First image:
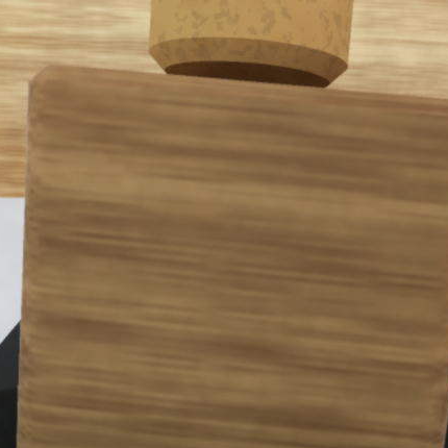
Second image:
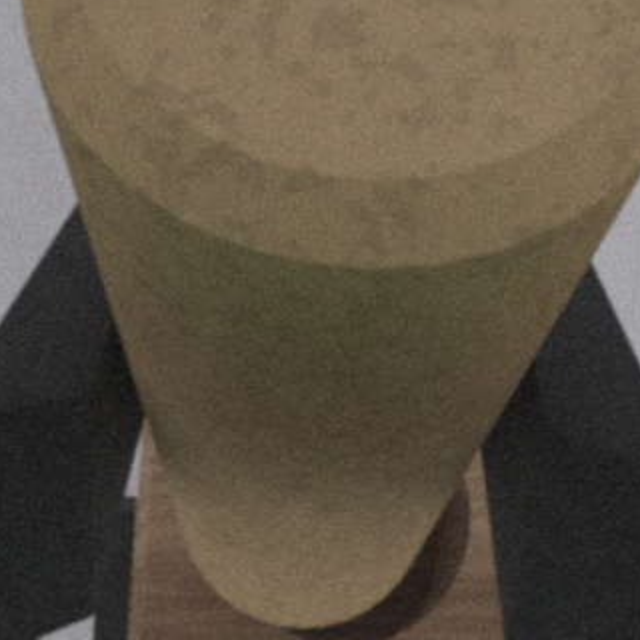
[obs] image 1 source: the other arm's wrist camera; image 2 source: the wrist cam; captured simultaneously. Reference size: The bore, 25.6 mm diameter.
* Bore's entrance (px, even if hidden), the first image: (281, 105)
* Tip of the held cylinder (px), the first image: (247, 78)
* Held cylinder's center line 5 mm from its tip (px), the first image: (250, 36)
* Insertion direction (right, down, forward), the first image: [-0.09, 0.98, 0.16]
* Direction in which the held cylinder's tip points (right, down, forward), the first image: [-0.07, 0.99, 0.09]
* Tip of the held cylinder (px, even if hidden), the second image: (303, 501)
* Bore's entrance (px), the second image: (345, 510)
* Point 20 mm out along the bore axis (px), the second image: (363, 476)
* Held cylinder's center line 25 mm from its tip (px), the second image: (310, 433)
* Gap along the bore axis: 2.9 mm
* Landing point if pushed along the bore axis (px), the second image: (301, 505)
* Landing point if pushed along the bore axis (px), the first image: (245, 102)
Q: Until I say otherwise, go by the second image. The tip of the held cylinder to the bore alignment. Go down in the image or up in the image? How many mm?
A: Down, 0.4 mm
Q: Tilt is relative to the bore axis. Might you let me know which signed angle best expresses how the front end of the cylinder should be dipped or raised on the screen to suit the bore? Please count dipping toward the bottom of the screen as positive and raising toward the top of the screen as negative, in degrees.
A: -3.8°
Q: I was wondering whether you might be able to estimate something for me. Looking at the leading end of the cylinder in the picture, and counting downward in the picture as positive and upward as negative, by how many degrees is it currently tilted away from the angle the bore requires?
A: +3.8°
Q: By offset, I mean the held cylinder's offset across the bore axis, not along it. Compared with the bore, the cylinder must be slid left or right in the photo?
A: Right
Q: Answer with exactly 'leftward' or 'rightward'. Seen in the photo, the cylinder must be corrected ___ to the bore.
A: rightward
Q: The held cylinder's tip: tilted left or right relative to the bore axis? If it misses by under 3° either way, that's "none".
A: none
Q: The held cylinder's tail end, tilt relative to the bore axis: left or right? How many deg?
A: Left, 1.1°
